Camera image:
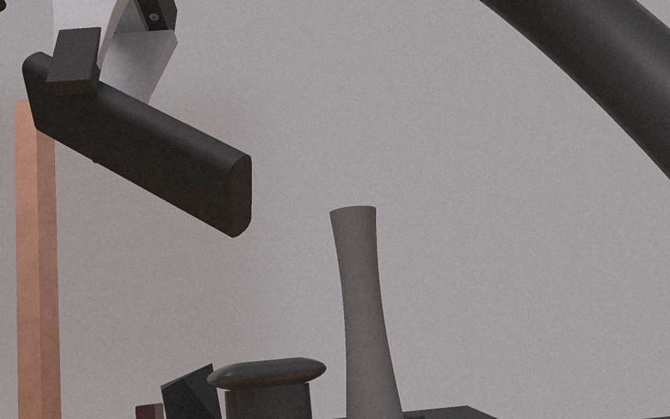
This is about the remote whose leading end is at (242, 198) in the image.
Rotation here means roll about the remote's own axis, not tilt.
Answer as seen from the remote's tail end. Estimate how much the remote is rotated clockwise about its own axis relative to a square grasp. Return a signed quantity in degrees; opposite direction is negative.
-18
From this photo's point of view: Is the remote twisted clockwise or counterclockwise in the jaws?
Clockwise
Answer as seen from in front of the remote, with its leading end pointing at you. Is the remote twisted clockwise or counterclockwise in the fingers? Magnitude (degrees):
18° clockwise
